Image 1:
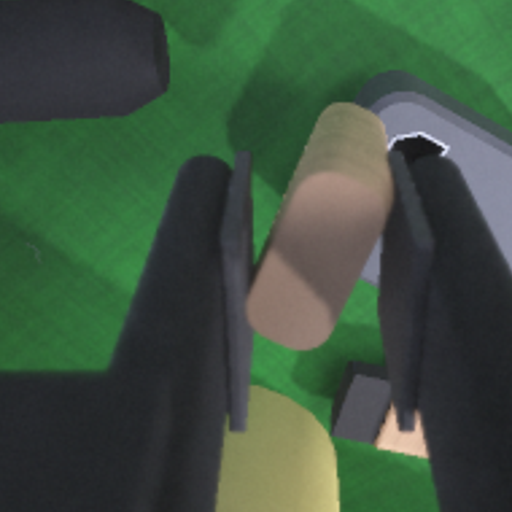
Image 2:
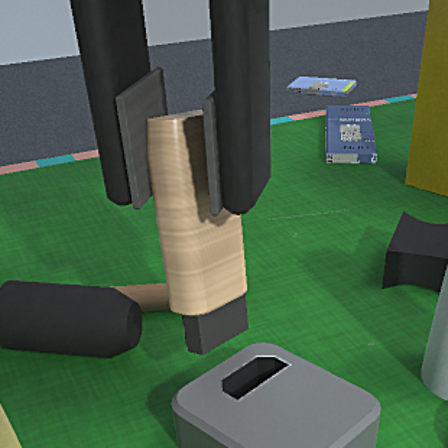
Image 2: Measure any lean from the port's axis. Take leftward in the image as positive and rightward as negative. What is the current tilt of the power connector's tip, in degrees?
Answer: -2°
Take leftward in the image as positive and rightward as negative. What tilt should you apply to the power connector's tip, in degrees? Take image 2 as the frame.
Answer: 2°
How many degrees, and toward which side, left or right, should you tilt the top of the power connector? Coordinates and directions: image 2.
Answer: 2 degrees, right
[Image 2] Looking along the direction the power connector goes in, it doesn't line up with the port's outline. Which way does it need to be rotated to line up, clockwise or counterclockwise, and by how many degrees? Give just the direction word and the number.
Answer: clockwise 7
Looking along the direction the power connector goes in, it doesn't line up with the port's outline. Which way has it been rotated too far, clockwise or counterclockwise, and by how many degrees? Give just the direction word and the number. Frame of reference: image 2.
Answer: counterclockwise 7
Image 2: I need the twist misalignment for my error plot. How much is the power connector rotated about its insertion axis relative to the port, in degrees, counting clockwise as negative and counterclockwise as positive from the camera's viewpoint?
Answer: 7°
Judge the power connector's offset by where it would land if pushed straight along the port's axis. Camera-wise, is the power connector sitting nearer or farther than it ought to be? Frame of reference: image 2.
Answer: farther
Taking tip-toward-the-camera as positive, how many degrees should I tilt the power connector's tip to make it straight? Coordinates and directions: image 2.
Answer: -11 degrees
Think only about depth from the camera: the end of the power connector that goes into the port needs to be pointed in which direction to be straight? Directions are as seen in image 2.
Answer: Away from the camera
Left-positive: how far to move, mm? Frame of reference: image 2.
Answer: -9 mm
